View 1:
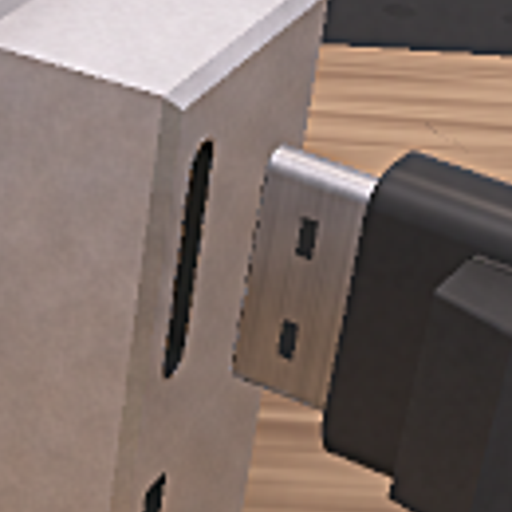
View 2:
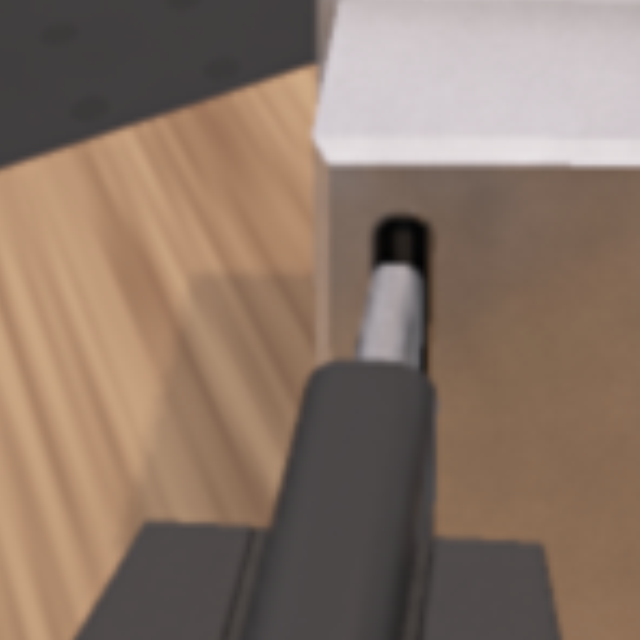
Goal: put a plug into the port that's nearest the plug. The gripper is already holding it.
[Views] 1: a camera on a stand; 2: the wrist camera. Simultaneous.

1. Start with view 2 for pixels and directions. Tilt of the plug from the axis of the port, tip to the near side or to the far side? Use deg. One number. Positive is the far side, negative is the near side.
-1

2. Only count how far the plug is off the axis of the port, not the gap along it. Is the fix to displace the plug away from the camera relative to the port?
Yes

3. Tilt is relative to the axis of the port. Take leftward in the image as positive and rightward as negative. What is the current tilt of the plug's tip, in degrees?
-4°

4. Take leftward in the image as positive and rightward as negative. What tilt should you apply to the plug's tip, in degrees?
4°
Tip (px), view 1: [257, 262]
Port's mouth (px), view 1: [187, 261]
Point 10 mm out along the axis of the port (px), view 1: [287, 293]
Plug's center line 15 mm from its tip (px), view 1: [406, 319]
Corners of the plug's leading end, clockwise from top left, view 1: [267, 153], [288, 138], [247, 364], [227, 380]
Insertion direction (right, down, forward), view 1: [-0.88, -0.33, 0.34]
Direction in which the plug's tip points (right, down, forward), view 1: [-0.84, -0.38, 0.39]
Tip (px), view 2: [395, 374]
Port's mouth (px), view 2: [401, 327]
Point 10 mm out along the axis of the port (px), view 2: [391, 429]
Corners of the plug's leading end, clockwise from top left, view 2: [370, 262], [422, 265], [418, 479], [370, 476]
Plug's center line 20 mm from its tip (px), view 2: [348, 624]
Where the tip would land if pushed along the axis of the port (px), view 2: [401, 308]
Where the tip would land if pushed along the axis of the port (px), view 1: [190, 241]
